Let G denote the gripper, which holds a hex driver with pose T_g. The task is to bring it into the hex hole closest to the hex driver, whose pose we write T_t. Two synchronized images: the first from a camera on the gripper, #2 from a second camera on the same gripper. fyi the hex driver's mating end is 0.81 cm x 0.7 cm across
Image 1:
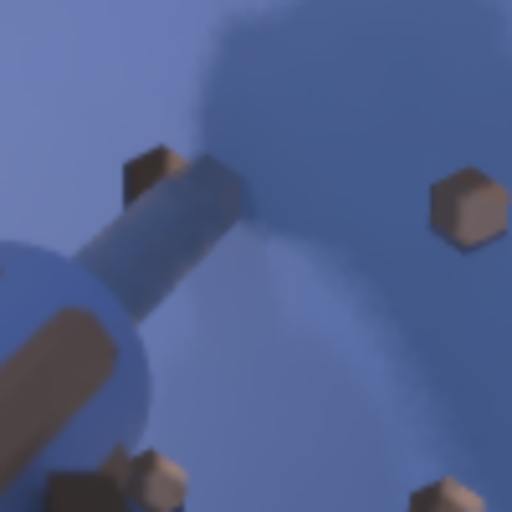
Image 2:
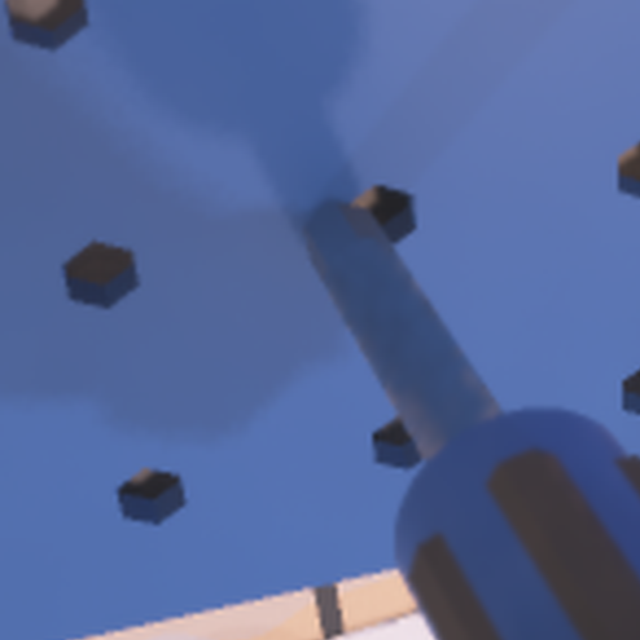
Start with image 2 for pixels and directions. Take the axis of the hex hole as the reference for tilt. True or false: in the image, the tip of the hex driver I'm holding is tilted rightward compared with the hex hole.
False

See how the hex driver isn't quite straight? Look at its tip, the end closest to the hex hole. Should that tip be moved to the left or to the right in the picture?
Right

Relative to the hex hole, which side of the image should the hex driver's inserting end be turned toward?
Right

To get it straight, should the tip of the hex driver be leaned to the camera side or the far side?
Lean it 4° to the camera side.

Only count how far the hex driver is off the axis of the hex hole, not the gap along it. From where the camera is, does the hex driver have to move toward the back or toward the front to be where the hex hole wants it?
back

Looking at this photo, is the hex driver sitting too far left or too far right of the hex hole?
It's sitting too far left.

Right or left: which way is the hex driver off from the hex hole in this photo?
It's off to the left.
